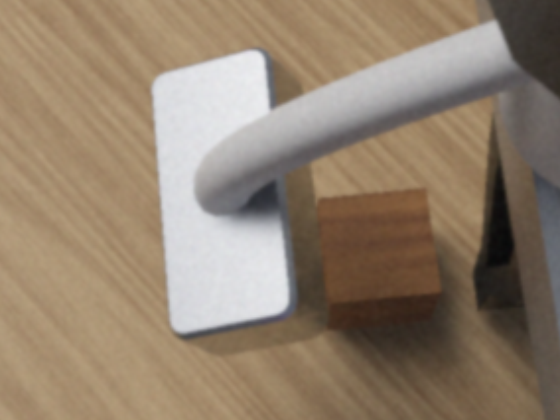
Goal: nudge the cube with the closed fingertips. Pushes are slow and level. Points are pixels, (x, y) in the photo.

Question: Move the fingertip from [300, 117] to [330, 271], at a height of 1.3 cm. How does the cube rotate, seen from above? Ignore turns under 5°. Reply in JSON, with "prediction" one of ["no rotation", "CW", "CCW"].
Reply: {"prediction": "CCW"}
